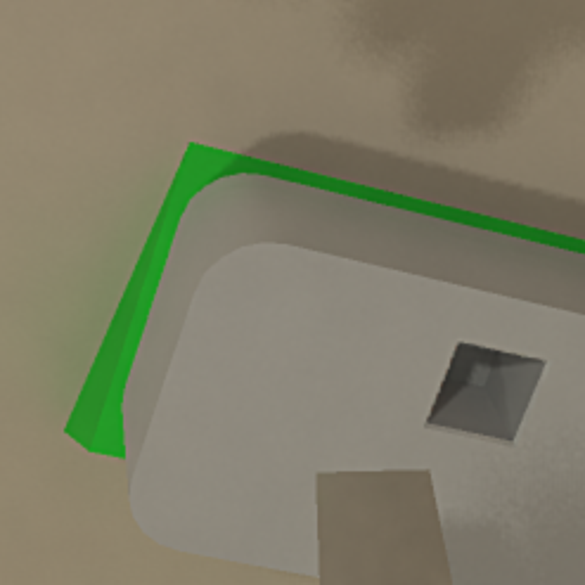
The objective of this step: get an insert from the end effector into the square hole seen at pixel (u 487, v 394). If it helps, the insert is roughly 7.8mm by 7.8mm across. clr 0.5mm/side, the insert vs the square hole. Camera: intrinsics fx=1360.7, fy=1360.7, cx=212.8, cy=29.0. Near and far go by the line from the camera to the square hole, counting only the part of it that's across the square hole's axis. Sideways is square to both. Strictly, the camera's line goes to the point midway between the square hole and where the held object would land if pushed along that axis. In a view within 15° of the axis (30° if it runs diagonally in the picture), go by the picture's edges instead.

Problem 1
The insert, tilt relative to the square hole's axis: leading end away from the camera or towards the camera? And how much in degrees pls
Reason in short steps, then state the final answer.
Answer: If it were straight, the insert would be seen about 40° from end-on
It's seen about 30° from end-on
Its tail end leans 40 - 30 = 10° towards the camera, so its leading end points away from the camera
Answer: 10° away
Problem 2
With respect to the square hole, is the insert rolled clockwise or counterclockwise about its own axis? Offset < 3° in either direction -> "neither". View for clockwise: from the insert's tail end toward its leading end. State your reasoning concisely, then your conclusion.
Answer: Across its leading end, its midline runs from (318, 524) to (431, 521)
Matched to the square hole, that would run from (320, 506) to (428, 540)
So it's rolled about 20° counterclockwise
Answer: Counterclockwise
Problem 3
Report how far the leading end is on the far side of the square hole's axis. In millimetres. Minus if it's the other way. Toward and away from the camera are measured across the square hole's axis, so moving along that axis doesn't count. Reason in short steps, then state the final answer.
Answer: Leading end at (374, 523), square hole at (487, 394)
Gap along the axis ≈ 29.9 mm
Pushed straight in, it lands at (303, 309)
Its miss has a component of 150.8 px towards the camera
Scale that way ≈ 9.34 px/mm
Offset = 150.8 / 9.34 = 16.1 mm
Answer: -16.1
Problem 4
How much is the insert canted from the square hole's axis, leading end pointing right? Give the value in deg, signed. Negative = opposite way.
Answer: 5
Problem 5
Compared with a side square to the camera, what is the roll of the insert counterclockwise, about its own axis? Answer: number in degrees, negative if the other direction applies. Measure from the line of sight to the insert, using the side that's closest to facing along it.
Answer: -4
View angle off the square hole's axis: 37°
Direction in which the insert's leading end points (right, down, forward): [0.06, -0.17, 0.98]
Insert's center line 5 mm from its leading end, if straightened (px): (391, 572)
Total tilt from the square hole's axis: 12°
